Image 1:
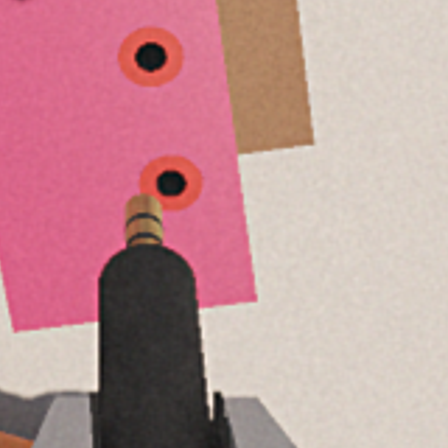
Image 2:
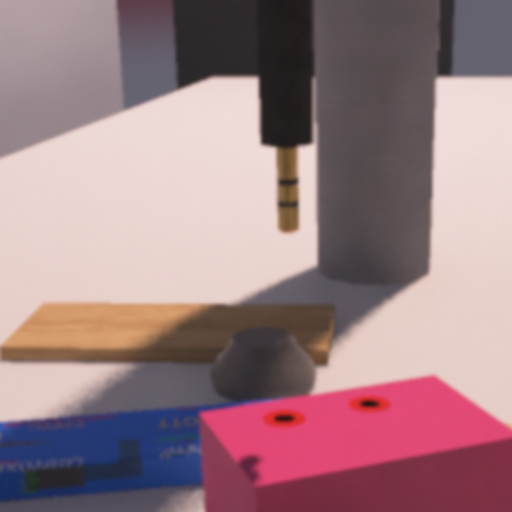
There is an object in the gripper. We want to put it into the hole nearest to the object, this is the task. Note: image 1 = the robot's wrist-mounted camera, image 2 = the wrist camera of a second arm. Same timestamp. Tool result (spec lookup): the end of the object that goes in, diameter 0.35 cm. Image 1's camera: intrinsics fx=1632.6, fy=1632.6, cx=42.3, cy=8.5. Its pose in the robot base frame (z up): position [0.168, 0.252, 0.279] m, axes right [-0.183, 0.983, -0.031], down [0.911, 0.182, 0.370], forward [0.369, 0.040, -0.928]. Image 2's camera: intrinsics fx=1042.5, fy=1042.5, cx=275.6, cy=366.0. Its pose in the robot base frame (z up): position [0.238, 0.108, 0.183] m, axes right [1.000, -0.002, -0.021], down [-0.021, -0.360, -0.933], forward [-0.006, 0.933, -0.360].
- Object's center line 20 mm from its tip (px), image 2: (286, 103)
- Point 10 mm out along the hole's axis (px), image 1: (153, 94)
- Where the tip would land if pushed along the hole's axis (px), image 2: (291, 422)
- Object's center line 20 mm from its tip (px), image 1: (149, 324)
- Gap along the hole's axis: 33.4 mm
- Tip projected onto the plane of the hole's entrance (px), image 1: (135, 64)
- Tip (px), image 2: (288, 231)
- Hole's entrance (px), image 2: (284, 418)
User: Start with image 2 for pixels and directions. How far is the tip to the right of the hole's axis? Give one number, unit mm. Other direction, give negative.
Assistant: 1.3
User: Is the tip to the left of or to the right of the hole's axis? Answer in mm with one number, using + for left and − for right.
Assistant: -1.3
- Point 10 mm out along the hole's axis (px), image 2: (283, 364)
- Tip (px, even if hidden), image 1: (142, 207)
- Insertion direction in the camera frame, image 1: [0.03, -0.37, 0.93]
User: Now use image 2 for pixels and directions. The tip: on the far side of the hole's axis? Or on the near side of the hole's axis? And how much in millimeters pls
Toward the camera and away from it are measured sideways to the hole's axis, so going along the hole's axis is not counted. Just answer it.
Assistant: 1.5 mm to the near side
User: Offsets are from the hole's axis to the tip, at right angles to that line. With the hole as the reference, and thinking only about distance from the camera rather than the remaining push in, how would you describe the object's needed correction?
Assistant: Further from the camera
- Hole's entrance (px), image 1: (150, 57)
